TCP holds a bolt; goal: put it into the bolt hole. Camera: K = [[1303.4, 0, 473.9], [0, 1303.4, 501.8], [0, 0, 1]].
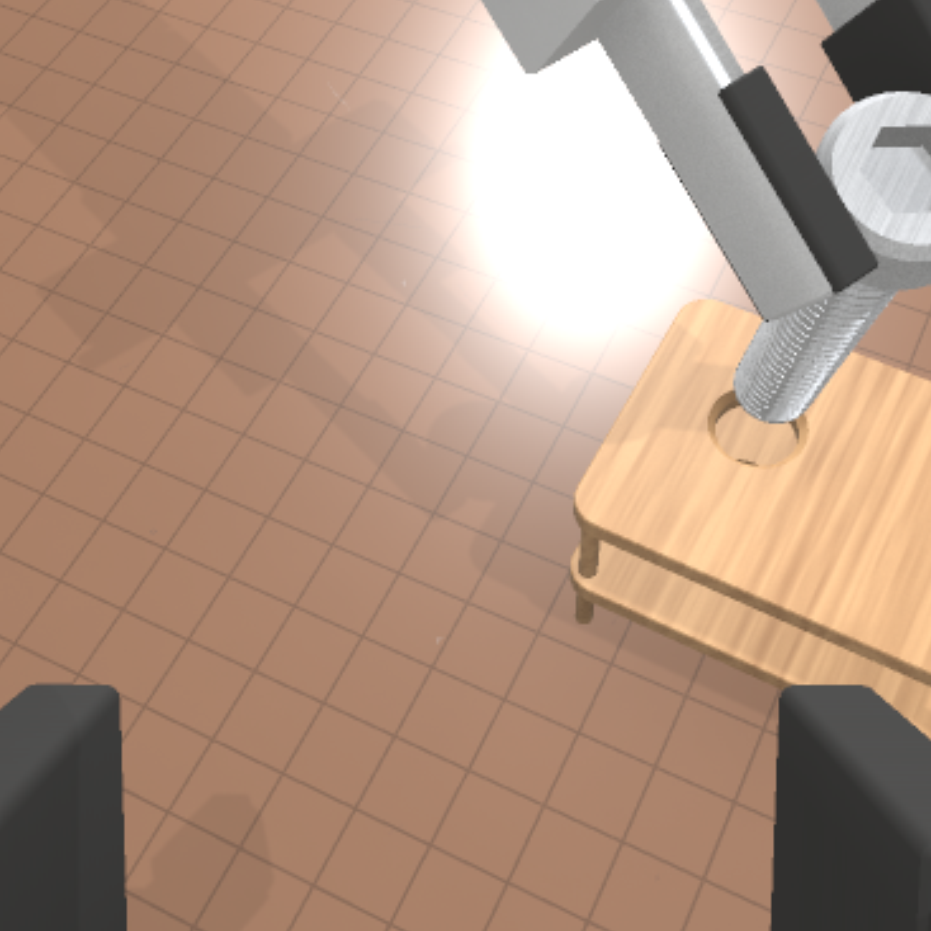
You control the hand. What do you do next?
Swing the bolt's top 7° left and 14° to the far side, pivoting on its leading end. Shift the bolt 1 mm left and 4 mm to the near side. Then guide it straight in.
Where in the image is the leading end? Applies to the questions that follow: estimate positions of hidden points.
(773, 386)
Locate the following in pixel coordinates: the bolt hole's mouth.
(757, 426)
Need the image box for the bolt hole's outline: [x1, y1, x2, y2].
[715, 392, 800, 461]
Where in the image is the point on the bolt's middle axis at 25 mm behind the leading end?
(798, 347)
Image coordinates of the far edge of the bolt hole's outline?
(766, 393)
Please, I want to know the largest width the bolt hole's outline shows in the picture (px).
85
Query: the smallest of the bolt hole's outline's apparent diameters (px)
68
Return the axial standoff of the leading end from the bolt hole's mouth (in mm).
12
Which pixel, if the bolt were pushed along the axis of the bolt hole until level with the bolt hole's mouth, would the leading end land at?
(765, 413)
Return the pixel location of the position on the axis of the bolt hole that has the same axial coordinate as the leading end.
(765, 399)
